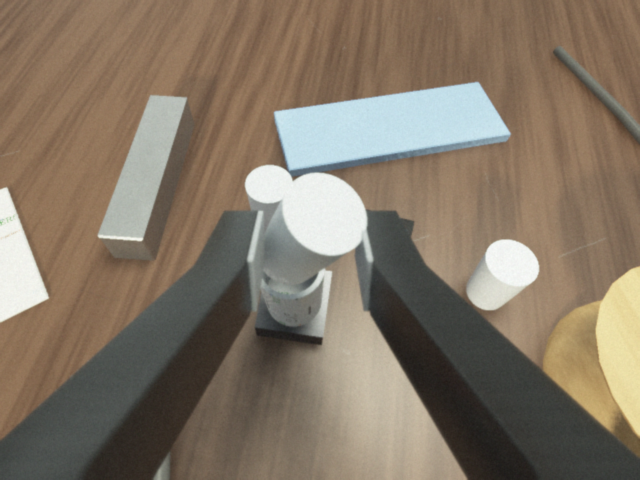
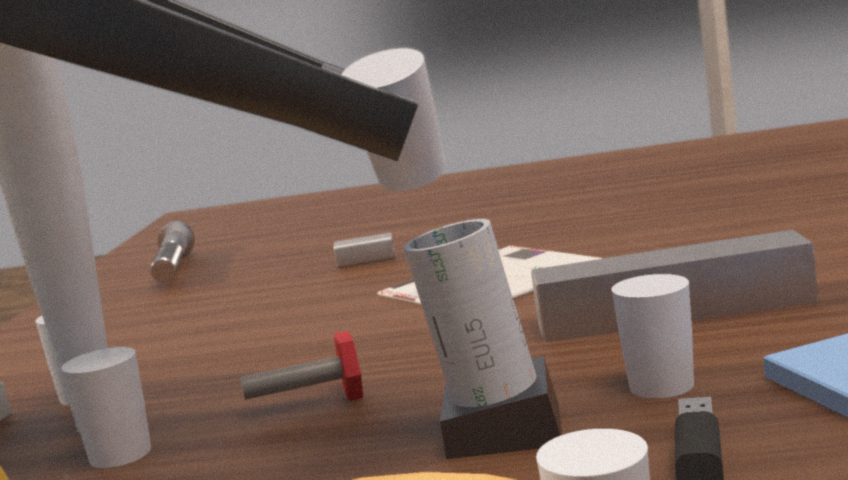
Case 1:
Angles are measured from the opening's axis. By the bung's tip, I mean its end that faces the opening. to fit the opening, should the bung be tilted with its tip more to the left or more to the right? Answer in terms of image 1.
right
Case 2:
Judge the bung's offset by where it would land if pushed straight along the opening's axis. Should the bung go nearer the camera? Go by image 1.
No
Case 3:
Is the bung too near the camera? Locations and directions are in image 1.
Yes
